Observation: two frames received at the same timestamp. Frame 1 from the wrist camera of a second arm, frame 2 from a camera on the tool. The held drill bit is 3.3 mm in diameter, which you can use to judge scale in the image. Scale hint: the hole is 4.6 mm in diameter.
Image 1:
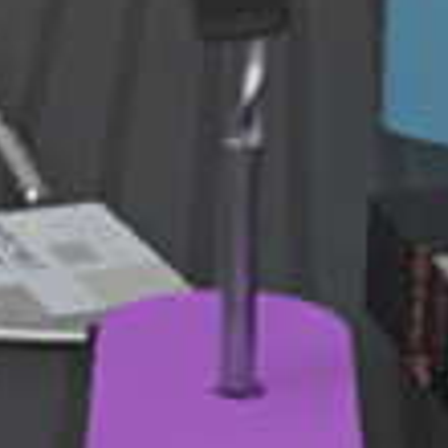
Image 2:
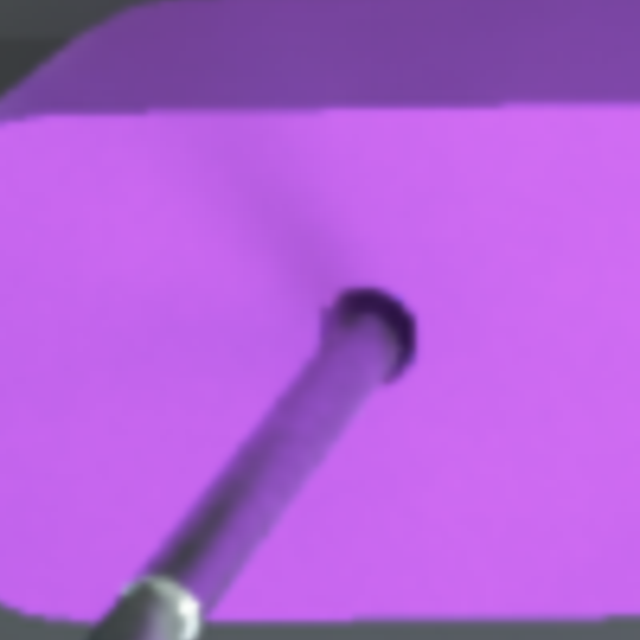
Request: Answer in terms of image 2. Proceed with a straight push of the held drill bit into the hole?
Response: Yes. It's lined up and straight, so push it straight in.
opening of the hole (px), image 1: [240, 389]
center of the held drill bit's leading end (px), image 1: [237, 387]
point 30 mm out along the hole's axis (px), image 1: [249, 90]
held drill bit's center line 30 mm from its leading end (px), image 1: [246, 89]
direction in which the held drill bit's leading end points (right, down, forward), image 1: [-0.04, 0.92, 0.40]
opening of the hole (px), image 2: [367, 336]
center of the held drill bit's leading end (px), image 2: [365, 344]
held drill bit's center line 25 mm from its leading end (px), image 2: [155, 617]
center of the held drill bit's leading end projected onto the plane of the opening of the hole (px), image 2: [366, 342]
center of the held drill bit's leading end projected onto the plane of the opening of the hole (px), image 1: [237, 389]
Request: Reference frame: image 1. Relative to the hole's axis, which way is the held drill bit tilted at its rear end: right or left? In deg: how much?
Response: 0.0°
